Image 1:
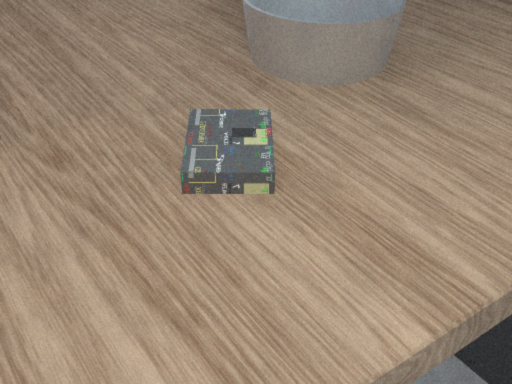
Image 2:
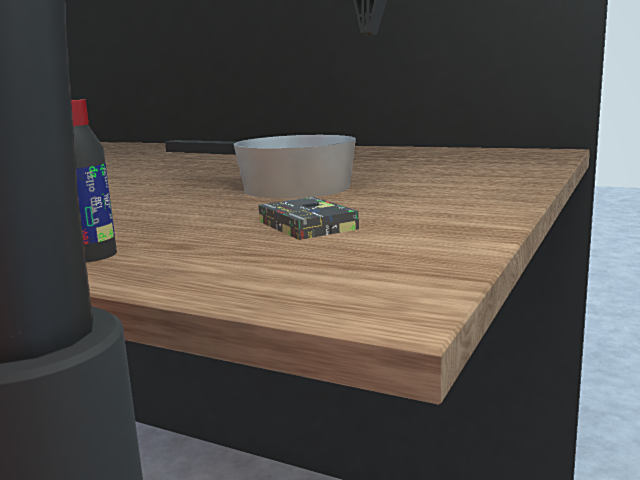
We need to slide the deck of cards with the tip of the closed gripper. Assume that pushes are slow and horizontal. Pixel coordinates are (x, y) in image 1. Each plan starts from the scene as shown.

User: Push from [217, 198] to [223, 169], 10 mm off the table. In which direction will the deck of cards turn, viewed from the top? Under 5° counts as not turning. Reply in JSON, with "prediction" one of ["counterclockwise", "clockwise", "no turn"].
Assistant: {"prediction": "no turn"}

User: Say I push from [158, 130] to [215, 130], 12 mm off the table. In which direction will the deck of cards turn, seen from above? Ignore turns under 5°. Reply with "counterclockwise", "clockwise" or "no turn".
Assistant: clockwise

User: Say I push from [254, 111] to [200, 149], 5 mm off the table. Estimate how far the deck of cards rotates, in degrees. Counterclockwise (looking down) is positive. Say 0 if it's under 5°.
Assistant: 28
